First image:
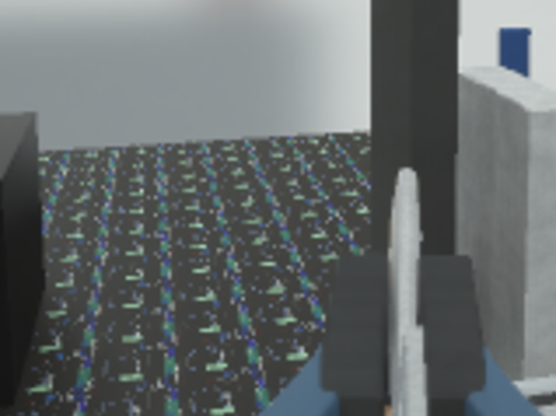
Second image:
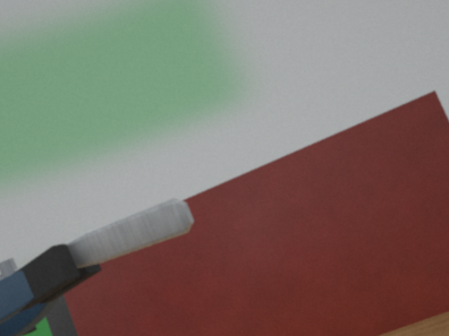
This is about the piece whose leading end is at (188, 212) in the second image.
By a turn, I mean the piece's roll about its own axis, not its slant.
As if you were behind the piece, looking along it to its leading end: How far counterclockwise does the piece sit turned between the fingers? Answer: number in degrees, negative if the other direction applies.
-8.6

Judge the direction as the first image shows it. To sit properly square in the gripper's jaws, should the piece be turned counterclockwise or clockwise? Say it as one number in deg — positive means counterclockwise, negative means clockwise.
8.6
